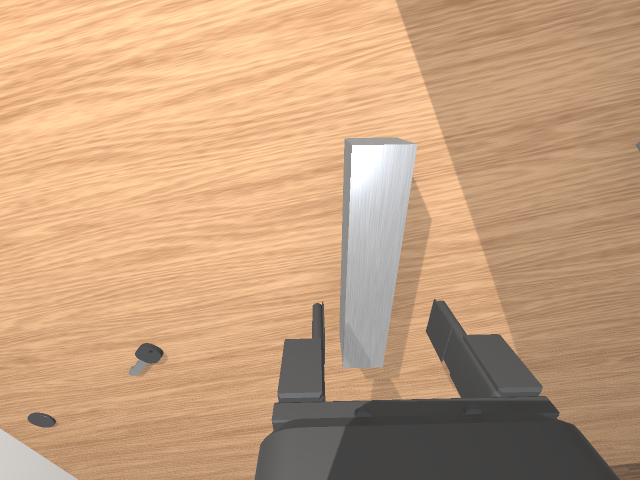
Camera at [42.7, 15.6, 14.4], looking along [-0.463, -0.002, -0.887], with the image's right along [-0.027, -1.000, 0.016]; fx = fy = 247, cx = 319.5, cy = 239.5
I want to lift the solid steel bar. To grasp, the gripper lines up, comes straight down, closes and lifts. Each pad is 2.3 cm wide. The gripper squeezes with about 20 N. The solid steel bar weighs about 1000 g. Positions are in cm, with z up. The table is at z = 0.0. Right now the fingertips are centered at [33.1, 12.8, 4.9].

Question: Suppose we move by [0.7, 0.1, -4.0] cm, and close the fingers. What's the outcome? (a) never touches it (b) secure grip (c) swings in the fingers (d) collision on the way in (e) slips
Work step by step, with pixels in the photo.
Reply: Open fingertips: [319, 264] and [404, 262]
Their height above the table: 0.9 cm
Way in: clear.
The fingers overlap it by 2.2 cm from their tips.
Width at the pads: 2.7 cm
Once gripped, the pads press on it head-on.
Weight: about 1000 g
Center of mass: [366, 268], 0.1 cm horizontally from the middle of where it's gripped
The pads can hold that.
Answer: b

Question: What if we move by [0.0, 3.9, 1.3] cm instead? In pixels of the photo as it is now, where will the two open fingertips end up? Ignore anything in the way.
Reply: [240, 341] and [357, 338]

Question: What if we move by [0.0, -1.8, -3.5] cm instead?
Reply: [350, 277] and [435, 275]
